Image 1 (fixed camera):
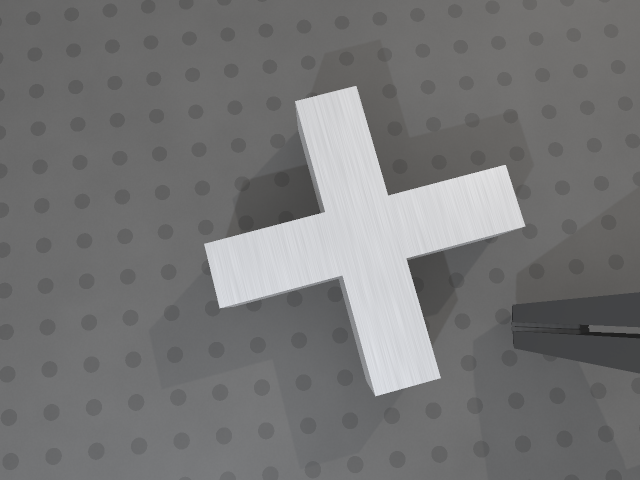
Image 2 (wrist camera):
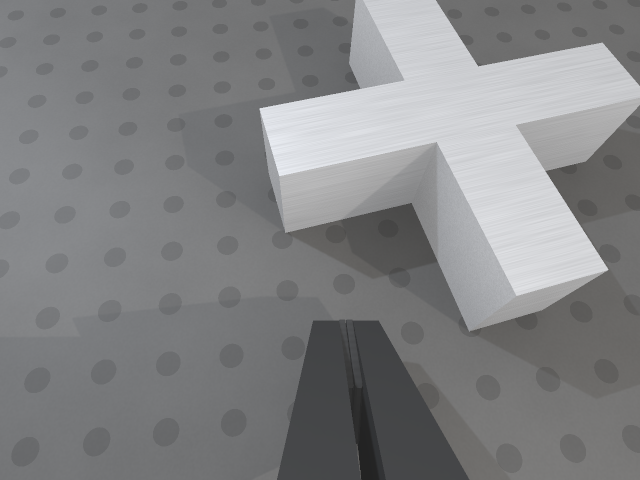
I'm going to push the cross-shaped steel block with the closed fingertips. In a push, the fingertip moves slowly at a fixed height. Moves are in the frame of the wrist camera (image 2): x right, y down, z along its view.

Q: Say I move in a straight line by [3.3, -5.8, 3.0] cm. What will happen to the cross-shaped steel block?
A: It slides along with almost no turn.

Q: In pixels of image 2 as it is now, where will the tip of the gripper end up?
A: [431, 161]

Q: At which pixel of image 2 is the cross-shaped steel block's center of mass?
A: [443, 138]

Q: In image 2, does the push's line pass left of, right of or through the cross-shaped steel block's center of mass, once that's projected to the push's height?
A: Through it
